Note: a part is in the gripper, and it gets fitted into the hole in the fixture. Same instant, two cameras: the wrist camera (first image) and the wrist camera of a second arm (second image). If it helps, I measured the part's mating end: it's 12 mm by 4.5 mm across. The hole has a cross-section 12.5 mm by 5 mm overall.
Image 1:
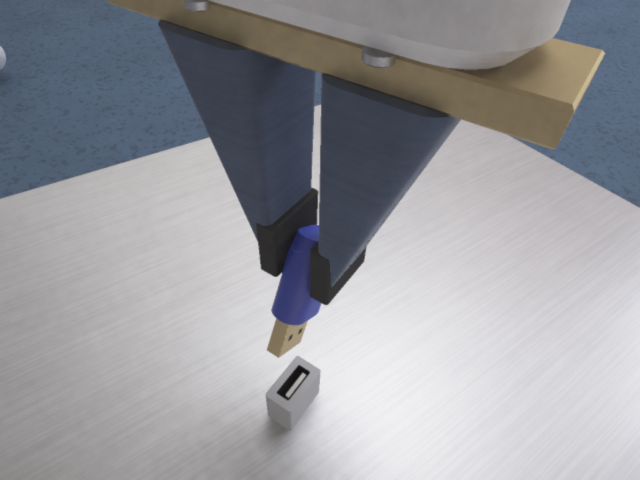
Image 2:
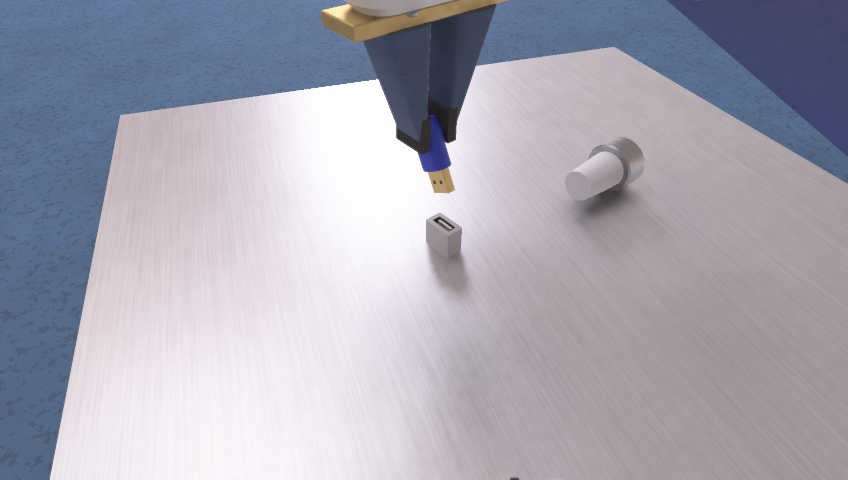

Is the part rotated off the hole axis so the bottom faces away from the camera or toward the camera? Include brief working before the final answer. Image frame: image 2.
If it were straight, the part would be seen about 55° from end-on
It's seen about 77° from end-on
Its rear end leans 77 - 55 = 22° away from the camera, so its bottom points toward the camera
Answer: Toward
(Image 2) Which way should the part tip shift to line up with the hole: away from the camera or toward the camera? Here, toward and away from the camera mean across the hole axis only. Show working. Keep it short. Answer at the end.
Image 2: bottom at [444, 191], hole at [444, 223]
Image 1: bottom at [283, 346], hole at [293, 382]
Let g be the gap along the axis, d the offset away from image 2's camera, and s the offset to the right in image 2
s ≈ -0.3 mm
In image 2 it looks 15.7 mm out along the axis: 0.78 g + 0.62 d = 15.7
In image 1 it looks -2.7 mm across the axis (right is positive): 0.99 d + 0.17 s = -2.7
Solving: g = 22.3 mm, d = -2.7 mm
Answer: Away
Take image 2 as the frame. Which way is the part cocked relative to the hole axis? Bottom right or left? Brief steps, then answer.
Bottom at [444, 191]
20 mm back along its center line: [432, 152]
If it were straight, that would be at [445, 156]
The difference has a component of 13.4 px left
At about 2.12 px/mm, that's 13.4 / 2.12 = 6.3 mm
Its rear end leans asin(6.3 / 20) = 18° that way, so its bottom points right
Answer: Right
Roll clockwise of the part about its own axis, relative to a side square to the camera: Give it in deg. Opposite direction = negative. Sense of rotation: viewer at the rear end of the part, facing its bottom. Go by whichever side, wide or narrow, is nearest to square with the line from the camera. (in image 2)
-35
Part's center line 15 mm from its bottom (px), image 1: [297, 303]
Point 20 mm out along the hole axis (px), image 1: [293, 349]
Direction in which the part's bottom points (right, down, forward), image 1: [-0.30, 0.89, 0.36]
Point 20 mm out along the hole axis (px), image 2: [445, 192]
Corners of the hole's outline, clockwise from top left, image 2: [432, 220], [439, 216], [455, 227], [448, 231]
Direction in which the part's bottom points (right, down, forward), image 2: [0.30, 0.90, 0.32]
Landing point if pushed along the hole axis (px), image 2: [443, 227]
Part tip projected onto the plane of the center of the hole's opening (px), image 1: [285, 383]
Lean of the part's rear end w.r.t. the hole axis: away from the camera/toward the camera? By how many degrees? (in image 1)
22° away
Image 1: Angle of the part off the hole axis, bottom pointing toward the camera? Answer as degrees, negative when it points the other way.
22
